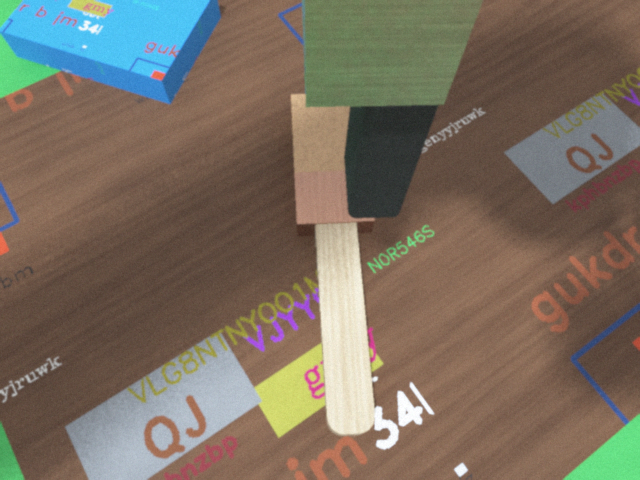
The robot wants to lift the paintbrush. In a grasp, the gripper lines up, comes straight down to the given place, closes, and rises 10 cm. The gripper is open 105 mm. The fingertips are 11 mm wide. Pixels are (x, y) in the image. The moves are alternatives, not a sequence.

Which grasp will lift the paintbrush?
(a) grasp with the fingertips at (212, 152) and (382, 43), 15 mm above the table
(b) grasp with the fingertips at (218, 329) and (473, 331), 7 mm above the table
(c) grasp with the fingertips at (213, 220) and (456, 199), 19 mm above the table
(b)

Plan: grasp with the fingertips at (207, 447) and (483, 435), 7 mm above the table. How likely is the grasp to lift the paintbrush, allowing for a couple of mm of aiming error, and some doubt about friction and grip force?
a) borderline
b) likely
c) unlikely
a

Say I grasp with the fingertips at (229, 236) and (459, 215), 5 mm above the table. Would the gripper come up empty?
No.

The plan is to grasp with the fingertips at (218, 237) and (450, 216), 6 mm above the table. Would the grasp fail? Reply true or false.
false

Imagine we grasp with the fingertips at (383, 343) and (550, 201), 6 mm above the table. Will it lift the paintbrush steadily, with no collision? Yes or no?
No

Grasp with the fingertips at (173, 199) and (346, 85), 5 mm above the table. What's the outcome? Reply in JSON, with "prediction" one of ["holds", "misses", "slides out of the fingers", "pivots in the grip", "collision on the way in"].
{"prediction": "slides out of the fingers"}

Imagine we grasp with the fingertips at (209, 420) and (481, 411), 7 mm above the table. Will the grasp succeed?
Yes.

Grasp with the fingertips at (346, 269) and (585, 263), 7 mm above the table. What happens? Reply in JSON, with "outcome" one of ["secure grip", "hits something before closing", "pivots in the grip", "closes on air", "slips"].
{"outcome": "hits something before closing"}
